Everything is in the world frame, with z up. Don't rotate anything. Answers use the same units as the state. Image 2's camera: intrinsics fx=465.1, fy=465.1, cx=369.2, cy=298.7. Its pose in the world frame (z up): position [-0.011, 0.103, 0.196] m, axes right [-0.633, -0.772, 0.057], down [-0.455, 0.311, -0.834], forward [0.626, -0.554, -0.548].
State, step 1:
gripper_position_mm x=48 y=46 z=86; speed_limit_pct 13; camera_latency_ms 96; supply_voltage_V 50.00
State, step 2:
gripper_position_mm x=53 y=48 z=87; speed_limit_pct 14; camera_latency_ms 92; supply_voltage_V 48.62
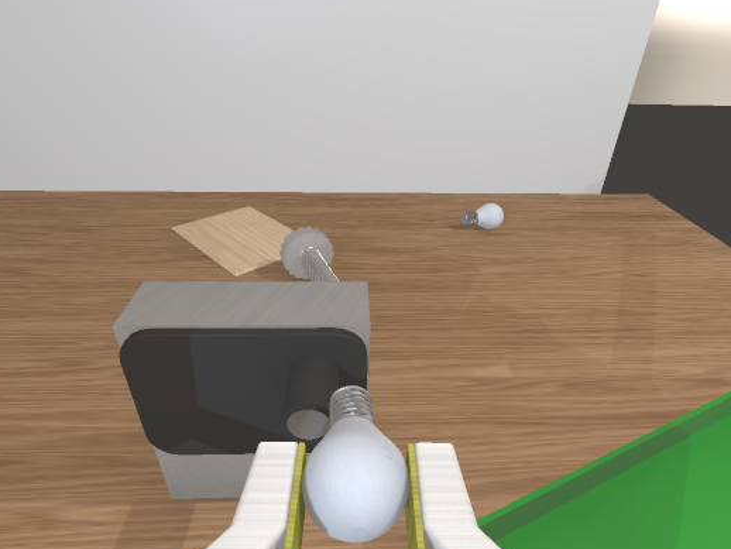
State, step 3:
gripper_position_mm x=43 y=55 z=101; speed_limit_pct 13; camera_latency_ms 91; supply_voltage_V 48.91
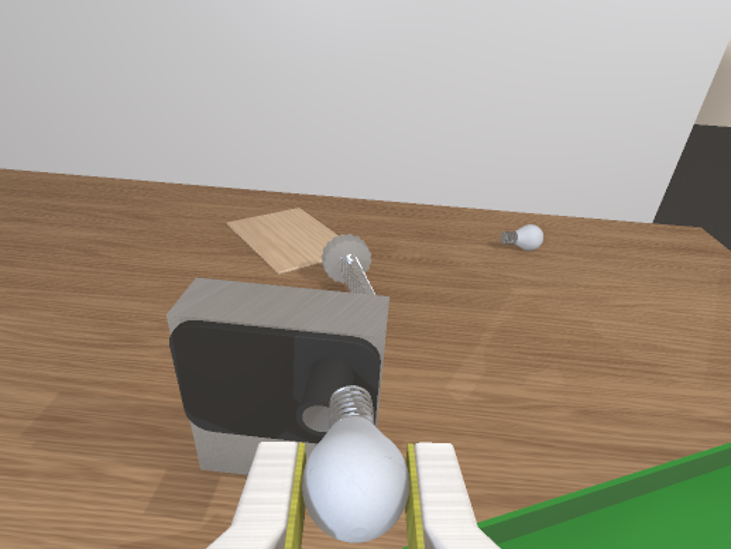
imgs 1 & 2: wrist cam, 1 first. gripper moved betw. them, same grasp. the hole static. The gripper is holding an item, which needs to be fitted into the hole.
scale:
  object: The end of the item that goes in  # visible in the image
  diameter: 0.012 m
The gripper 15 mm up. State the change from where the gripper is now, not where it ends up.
x=0 y=0 z=15

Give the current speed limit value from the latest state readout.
13%
